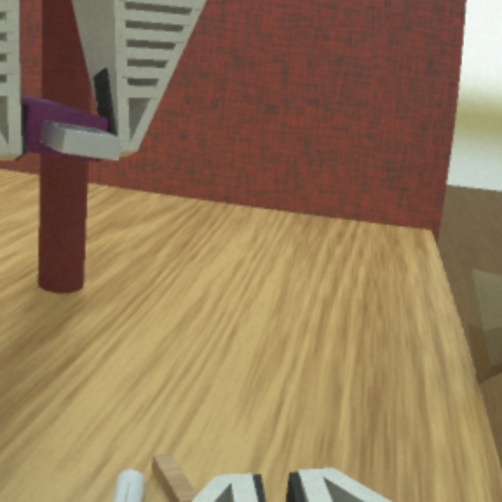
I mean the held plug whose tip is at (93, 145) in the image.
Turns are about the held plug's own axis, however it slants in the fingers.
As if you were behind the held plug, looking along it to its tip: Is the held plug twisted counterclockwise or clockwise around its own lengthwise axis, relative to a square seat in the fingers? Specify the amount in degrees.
9° counterclockwise
